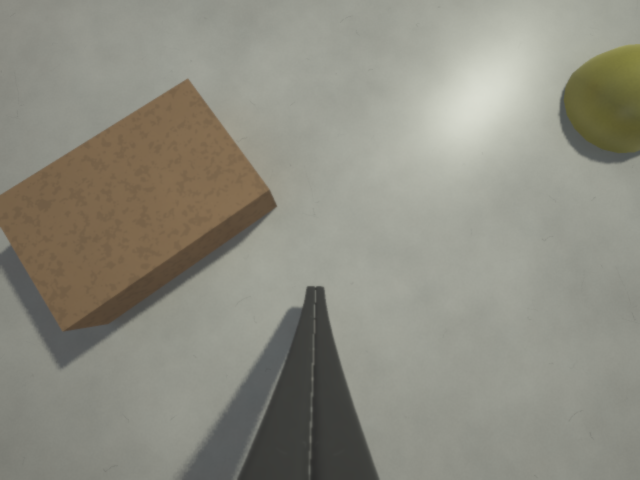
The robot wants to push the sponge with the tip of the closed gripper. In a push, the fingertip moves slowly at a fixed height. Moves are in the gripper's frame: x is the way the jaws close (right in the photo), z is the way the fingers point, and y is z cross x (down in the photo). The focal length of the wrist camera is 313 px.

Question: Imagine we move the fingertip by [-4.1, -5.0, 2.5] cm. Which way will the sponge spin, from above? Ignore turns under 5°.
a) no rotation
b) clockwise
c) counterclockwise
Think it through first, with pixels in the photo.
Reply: The push goes from [315, 290] to [240, 180].
In the photo, it goes mostly up.
The center of mass is at [146, 205].
The push's line passes right of the center of mass.
Pushing up, right of the center of mass, turns it counterclockwise.
Answer: c

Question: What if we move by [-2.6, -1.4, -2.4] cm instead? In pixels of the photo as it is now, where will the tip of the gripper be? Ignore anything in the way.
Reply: [252, 283]

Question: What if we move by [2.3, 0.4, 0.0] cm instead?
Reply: [360, 298]
